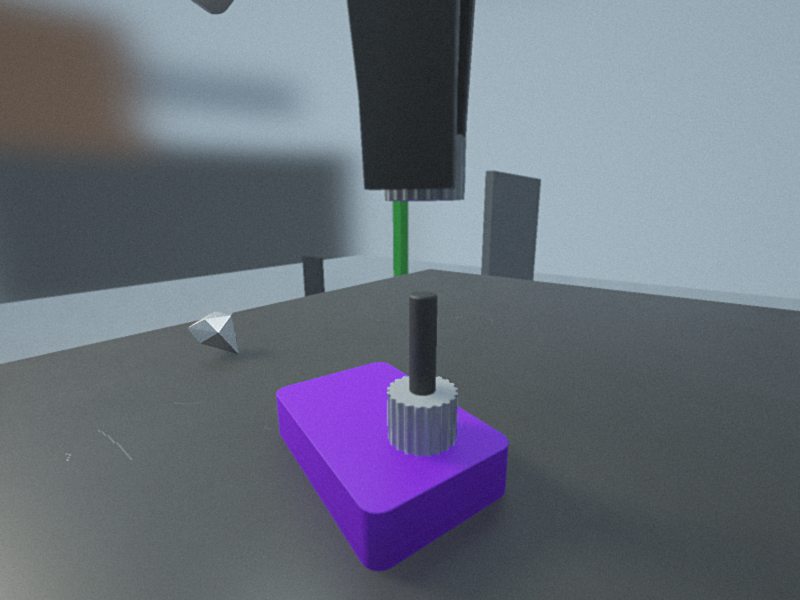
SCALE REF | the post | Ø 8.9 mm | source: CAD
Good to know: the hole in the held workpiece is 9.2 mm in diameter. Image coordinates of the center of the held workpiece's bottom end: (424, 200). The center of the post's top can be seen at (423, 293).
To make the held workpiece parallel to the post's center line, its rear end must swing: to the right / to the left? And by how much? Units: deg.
Right, 0.6 degrees
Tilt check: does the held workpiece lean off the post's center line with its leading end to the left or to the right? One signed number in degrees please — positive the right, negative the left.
+0.6
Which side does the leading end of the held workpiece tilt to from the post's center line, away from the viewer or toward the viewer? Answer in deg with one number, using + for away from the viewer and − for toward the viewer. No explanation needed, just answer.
-0.2
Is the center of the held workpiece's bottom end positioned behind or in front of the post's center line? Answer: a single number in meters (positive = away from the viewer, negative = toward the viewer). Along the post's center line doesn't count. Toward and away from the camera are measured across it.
0.000
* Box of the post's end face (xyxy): [410, 291, 435, 296]
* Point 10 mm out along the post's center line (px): (423, 261)
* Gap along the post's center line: 0.028 m
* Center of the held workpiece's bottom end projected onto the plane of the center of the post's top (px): (423, 293)
